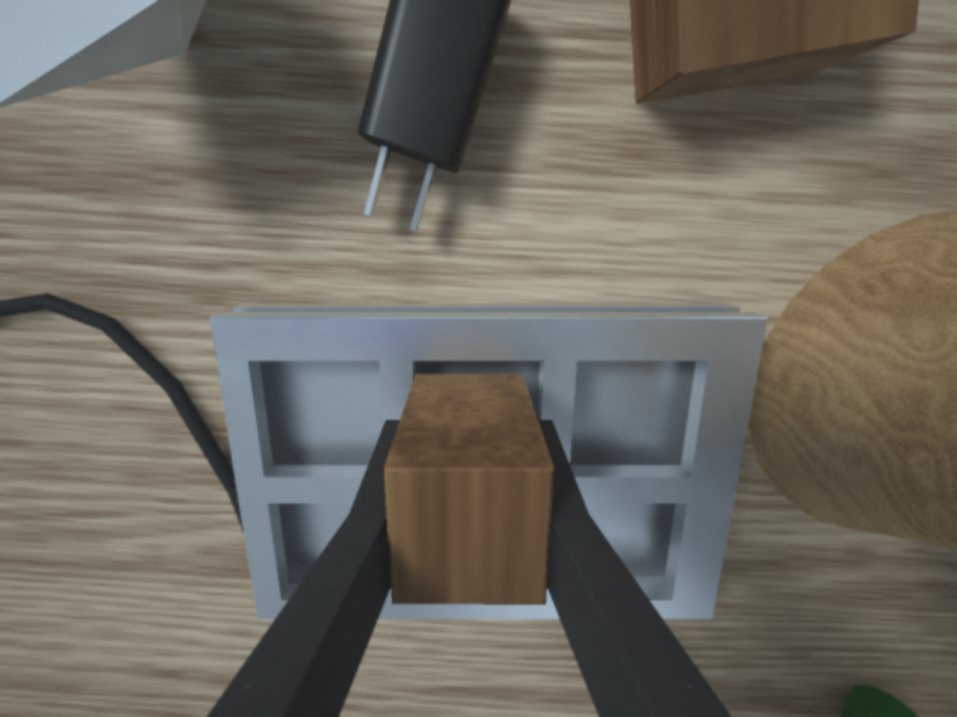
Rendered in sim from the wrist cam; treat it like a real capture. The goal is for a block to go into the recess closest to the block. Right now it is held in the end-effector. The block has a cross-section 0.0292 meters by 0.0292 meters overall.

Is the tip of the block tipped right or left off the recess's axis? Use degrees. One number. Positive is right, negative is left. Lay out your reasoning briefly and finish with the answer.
Tip at [468, 422]
30 mm back along its center line: [468, 480]
If it were straight, that would be at [468, 480]
The difference has a component of 0.0 px left
At about 4.53 px/mm, that's 0.0 / 4.53 = 0.0 mm
Its tail end leans asin(0.0 / 30) = 0° that way
So: 0
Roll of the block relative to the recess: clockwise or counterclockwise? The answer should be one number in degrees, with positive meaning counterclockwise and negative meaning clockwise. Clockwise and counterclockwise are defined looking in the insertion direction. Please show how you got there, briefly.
Across its tip, its midline runs from [419, 422] to [518, 422]
Matched to the recess, that would run from [419, 422] to [518, 422]
So it's rolled about 0°
So: 0
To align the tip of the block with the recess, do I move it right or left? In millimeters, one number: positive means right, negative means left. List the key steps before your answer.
Tip at [468, 422], recess at [477, 421]
Gap along the axis ≈ 1.8 mm
Pushed straight in, it lands at [468, 419]
Its miss has a component of 8.8 px left
Scale that way ≈ 3.49 px/mm
Offset = 8.8 / 3.49 = 2.5 mm
So: +2.5
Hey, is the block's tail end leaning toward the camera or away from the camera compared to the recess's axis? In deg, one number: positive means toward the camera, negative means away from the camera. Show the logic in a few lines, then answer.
If it were straight, the block would be seen about 25° from end-on
It's seen about 25° from end-on
Its tail end leans 25 - 25 = 0°
So: 0
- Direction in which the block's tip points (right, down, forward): [0.00, -0.28, 0.96]
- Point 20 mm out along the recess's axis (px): [479, 455]
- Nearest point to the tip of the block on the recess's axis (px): [477, 423]
